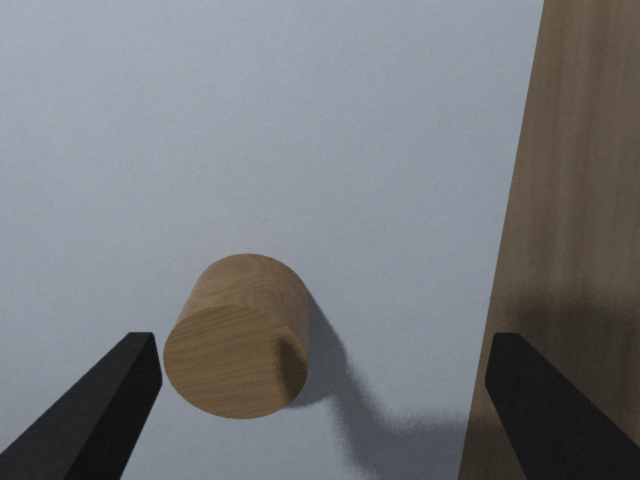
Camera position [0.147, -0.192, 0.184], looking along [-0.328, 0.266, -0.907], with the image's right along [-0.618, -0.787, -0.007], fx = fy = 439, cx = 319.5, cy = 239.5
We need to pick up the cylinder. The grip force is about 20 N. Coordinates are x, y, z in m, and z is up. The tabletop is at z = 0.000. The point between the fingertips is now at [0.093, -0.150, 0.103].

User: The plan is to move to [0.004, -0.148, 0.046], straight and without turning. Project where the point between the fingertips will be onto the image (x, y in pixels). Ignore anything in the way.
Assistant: [449, 402]

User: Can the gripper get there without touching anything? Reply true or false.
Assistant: true

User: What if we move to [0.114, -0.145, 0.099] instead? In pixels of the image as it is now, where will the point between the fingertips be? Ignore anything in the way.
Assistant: [247, 301]

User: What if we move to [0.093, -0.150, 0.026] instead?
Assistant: [323, 227]

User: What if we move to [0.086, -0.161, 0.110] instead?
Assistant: [383, 376]

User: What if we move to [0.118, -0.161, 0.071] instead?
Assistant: [298, 205]

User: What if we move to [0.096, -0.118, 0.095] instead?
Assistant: [221, 387]

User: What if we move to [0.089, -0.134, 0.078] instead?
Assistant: [289, 335]
